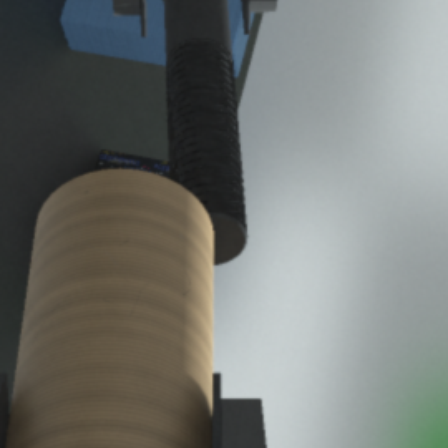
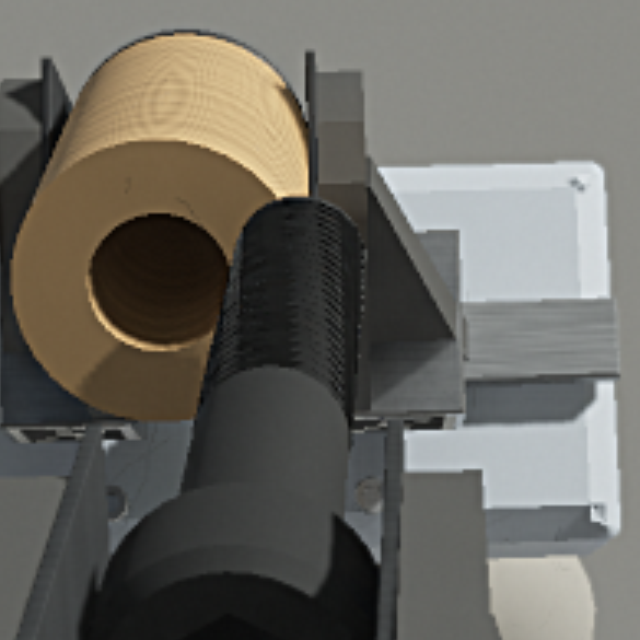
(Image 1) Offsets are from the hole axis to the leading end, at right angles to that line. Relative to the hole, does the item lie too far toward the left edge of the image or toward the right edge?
It lies too far toward the right edge.

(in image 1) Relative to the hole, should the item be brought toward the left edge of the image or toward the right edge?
It should be brought toward the left edge.

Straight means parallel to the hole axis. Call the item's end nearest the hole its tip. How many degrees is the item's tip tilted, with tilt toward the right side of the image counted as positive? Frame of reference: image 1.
2.8°

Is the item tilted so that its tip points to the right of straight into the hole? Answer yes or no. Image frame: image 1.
yes

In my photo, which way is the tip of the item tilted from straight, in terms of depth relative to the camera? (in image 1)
Away from the camera

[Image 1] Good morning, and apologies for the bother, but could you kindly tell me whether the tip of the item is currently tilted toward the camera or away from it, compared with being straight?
Away

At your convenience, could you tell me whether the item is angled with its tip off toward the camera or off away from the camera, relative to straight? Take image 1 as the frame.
Away

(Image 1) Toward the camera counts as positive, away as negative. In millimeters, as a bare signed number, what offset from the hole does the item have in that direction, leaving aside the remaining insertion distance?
-2
